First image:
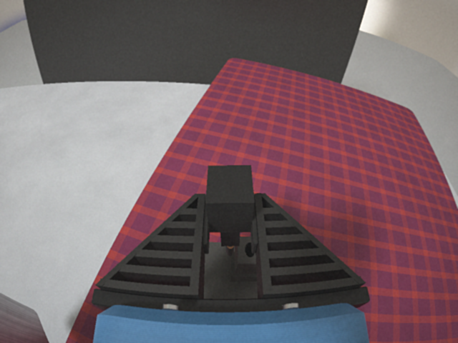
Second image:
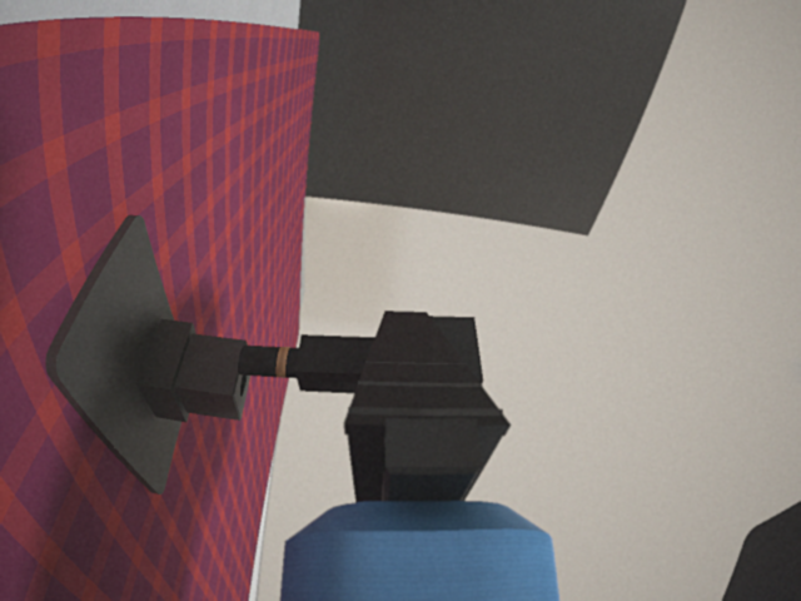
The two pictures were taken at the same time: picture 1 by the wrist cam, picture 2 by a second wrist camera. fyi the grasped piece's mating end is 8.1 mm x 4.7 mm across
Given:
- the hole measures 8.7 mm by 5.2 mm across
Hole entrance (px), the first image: (249, 249)
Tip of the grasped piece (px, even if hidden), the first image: (230, 249)
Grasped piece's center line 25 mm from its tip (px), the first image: (230, 225)
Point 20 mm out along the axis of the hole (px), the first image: (256, 231)
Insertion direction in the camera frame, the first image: [-0.09, 0.67, 0.73]
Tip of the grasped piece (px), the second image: (241, 359)
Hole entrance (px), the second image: (243, 380)
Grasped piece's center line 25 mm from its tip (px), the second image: (345, 364)
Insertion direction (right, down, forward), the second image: [-0.99, -0.10, -0.11]
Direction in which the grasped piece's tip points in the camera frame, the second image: [-1.00, -0.03, -0.04]
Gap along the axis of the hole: 1.0 mm
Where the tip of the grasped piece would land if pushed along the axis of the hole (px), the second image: (237, 359)
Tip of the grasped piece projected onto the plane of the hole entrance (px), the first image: (230, 250)
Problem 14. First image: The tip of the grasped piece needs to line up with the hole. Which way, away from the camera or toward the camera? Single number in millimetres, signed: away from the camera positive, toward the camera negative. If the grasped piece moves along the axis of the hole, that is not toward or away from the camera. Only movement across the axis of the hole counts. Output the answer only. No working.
3.7
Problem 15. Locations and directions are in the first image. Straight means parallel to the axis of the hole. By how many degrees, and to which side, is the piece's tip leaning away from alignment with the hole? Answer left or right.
6 degrees, right
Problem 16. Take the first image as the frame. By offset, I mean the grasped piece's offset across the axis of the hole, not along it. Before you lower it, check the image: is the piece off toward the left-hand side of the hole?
Yes
